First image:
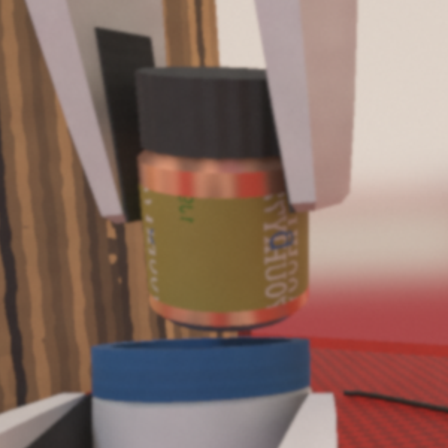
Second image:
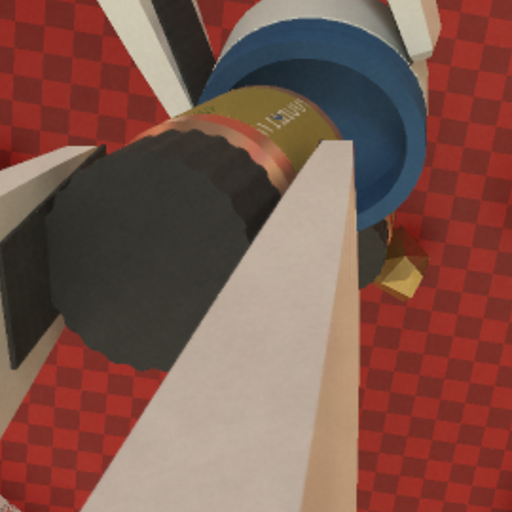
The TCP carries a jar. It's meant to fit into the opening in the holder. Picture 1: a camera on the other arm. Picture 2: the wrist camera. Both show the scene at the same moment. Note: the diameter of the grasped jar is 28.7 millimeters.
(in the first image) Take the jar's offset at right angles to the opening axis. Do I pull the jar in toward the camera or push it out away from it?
Push it out away from the camera, 3 mm.
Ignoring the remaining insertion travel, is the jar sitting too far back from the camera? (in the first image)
No.
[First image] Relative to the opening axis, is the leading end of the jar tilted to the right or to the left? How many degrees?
1.4° right
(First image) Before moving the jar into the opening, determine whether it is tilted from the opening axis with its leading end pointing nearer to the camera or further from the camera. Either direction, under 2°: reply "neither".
further
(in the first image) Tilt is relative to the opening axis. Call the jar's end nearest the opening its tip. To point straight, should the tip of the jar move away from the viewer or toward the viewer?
toward
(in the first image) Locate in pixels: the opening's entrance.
[204, 342]
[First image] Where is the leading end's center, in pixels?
[231, 305]
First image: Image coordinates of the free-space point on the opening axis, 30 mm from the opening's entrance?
[200, 183]
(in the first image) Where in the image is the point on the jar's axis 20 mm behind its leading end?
[226, 200]
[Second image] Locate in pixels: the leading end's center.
[269, 169]
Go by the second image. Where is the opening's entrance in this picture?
[309, 144]
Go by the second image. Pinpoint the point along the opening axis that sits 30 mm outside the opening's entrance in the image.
[282, 260]
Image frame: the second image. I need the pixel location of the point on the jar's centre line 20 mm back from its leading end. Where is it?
[219, 207]
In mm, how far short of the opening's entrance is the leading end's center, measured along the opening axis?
7 mm
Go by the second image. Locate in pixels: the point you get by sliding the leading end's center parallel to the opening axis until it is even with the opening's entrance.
[276, 146]
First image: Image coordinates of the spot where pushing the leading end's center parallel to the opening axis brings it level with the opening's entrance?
[231, 342]
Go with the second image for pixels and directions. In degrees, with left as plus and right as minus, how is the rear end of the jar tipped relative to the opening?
+14.6°
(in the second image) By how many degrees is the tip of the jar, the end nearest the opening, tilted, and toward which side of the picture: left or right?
14.6° to the right
